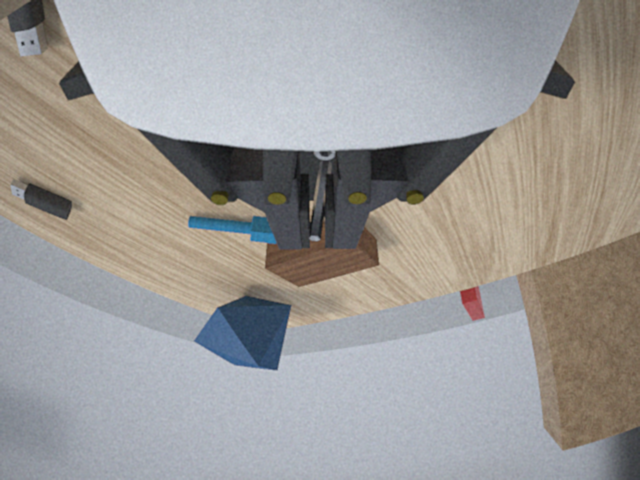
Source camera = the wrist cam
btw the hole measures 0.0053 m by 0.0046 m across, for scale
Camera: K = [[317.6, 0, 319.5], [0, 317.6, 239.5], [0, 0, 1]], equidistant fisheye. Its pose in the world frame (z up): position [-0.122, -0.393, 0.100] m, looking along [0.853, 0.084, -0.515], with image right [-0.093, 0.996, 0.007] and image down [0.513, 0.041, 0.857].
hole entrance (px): [325, 152]
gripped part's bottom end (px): [326, 162]
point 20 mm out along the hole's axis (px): [326, 191]
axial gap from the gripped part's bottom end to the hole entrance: 7 mm
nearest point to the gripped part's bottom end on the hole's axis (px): [325, 165]
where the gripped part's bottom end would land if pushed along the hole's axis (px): [325, 150]

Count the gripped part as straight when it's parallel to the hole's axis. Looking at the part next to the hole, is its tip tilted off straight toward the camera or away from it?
Its tip is tilted off toward the camera.

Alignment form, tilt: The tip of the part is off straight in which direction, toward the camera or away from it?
The tip is off straight by 11° toward the camera.

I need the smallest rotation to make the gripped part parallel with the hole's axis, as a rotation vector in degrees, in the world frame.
[-7, -12, 0]

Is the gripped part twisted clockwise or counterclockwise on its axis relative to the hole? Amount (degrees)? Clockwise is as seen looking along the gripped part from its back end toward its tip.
Can't tell exactly from this view: somewhere between 2° clockwise and 27° counterclockwise. I'd look again from closer, or from another side.

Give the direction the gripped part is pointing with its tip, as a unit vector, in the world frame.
[-0.21, 0.13, -0.97]

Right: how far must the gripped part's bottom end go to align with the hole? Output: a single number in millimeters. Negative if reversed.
0

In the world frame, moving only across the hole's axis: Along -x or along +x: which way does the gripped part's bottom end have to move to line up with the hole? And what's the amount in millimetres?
+x, 1 mm

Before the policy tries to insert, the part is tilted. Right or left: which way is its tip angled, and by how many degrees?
Right, 9 degrees

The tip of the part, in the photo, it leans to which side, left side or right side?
right

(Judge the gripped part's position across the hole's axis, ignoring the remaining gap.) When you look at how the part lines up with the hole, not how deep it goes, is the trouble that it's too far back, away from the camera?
No

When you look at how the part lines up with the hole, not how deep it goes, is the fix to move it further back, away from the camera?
Yes
